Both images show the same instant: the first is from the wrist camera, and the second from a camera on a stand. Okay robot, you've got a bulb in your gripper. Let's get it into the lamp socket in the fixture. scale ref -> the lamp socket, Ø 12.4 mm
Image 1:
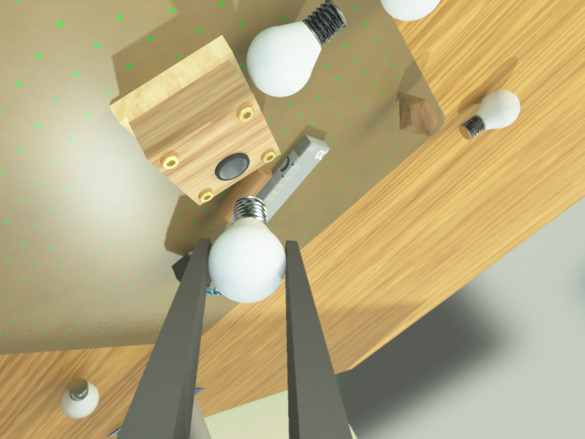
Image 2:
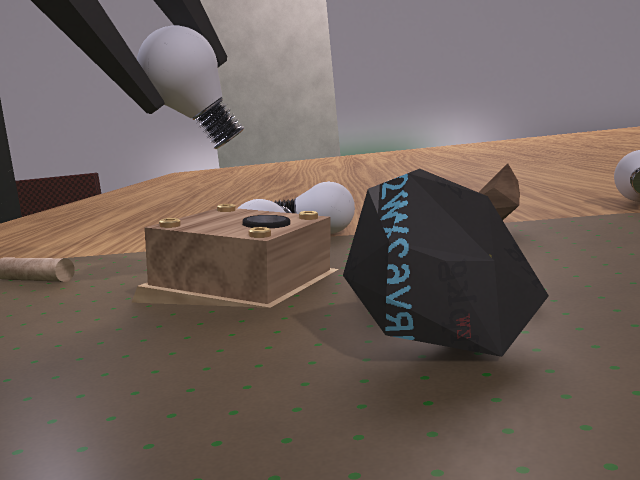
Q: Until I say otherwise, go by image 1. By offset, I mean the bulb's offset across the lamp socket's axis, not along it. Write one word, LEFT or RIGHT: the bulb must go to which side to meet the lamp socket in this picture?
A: RIGHT
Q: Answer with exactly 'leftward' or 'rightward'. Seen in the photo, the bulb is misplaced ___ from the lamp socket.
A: leftward
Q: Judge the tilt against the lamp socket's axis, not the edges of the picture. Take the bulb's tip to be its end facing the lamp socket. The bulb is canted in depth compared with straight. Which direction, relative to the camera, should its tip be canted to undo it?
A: Toward the camera
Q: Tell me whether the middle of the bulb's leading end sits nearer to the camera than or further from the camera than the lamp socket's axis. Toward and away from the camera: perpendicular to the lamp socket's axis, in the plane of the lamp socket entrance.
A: Nearer
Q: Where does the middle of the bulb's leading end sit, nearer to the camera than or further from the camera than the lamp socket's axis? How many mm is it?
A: 11.8 mm nearer
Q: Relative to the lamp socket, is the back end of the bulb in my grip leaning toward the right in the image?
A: No
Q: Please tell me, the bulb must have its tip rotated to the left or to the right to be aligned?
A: To the left.
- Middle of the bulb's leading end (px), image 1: [250, 207]
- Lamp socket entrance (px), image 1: [233, 168]
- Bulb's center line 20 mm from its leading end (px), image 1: [248, 248]
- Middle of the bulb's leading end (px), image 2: [229, 139]
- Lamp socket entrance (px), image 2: [266, 218]
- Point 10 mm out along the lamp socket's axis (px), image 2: [265, 187]
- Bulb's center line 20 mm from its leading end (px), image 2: [190, 85]
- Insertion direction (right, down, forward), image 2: [0.00, 0.97, 0.23]
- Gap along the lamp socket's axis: 24.8 mm
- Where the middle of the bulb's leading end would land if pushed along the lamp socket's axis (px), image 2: [232, 216]
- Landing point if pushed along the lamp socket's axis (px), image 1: [220, 157]
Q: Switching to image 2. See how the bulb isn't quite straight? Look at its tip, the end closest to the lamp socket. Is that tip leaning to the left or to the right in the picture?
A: Right
